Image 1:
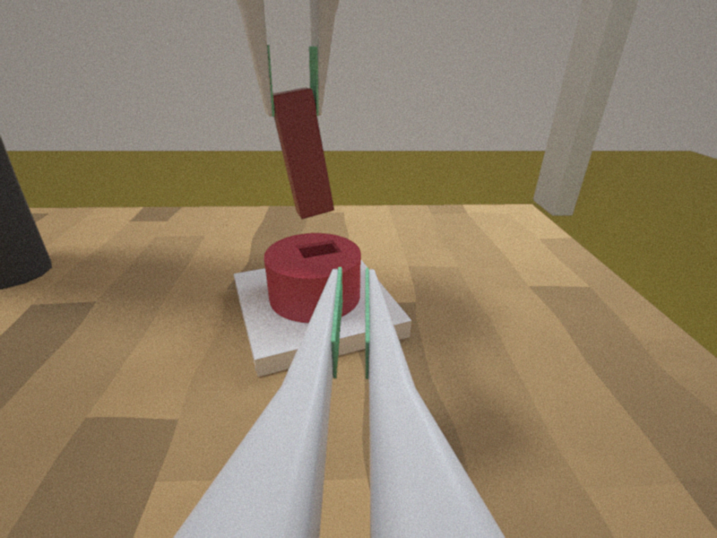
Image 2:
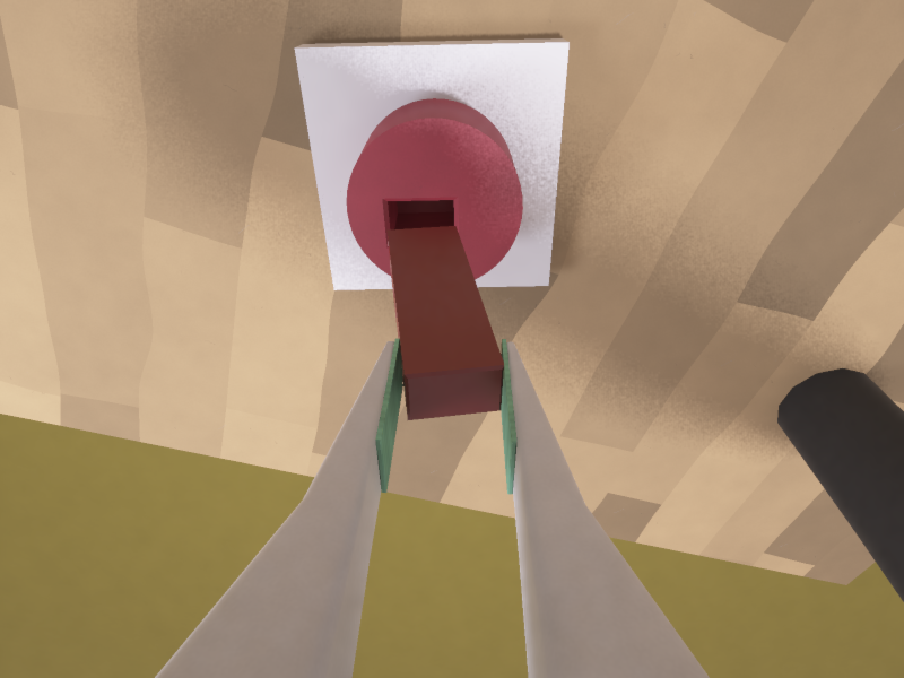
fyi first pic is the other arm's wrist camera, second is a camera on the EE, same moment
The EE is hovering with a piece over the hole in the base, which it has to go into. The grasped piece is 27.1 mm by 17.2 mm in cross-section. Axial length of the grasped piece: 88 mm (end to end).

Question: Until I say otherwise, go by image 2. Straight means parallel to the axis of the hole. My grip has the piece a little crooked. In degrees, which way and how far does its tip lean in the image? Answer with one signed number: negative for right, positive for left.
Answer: 9°
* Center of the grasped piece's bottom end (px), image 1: (315, 212)
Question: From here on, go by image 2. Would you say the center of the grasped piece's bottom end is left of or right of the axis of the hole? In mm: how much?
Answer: Right, 1.4 mm
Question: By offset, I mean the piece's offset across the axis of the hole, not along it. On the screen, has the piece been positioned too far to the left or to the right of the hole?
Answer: It has been positioned too far to the right.
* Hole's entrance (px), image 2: (421, 223)
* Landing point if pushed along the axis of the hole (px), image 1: (317, 251)
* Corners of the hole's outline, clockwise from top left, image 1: (298, 246), (331, 241), (339, 251), (304, 257)
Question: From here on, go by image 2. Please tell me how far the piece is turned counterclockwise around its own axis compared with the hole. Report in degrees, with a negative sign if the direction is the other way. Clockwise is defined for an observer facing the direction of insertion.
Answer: -1
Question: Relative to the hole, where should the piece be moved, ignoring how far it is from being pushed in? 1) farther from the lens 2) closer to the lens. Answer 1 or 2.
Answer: 1
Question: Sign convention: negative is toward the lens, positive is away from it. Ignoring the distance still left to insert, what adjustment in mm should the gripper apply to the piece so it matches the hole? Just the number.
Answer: 4.4
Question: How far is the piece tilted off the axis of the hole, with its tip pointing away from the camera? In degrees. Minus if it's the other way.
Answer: -2
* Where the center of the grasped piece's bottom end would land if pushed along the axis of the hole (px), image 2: (425, 214)
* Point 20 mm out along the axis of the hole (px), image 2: (419, 241)
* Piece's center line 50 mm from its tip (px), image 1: (301, 148)
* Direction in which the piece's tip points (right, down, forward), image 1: [0.14, 0.86, 0.50]
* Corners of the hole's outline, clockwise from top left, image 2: (387, 202), (453, 201), (454, 243), (391, 244)
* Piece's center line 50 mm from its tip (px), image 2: (437, 316)
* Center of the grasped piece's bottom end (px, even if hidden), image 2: (422, 246)
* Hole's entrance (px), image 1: (318, 248)
